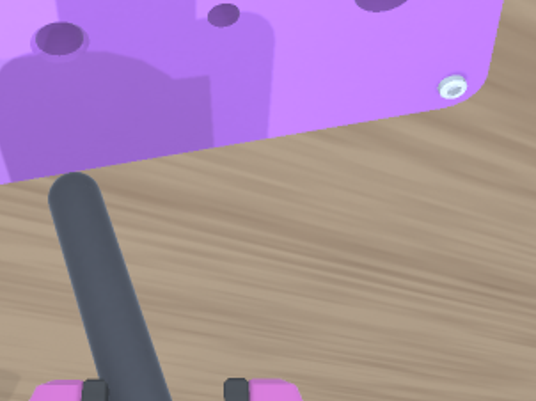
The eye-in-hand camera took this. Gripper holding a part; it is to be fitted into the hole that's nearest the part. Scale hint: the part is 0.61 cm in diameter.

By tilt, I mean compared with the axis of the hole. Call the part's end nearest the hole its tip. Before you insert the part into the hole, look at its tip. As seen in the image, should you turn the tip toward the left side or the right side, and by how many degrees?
The right side, 10.9 degrees

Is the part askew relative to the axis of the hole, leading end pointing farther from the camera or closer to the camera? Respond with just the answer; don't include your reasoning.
farther

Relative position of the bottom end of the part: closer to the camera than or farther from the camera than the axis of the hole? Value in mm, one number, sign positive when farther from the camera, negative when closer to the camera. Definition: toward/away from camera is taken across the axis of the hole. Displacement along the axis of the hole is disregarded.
0

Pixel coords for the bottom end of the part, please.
(68,178)

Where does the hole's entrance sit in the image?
(59,42)

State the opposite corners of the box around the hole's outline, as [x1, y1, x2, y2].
[35, 25, 83, 59]

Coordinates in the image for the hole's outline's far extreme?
(61,59)

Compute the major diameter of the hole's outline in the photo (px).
48 px

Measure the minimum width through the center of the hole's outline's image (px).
33 px

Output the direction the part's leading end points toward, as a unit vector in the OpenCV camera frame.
[-0.33, -0.68, 0.65]

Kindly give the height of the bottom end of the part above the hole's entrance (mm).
22 mm

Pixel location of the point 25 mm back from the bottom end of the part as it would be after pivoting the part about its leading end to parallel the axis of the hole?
(82,384)

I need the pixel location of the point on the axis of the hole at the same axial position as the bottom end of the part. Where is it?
(69,178)

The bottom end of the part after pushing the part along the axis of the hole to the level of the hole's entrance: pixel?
(59,42)

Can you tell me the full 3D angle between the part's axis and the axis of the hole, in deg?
11.0 degrees
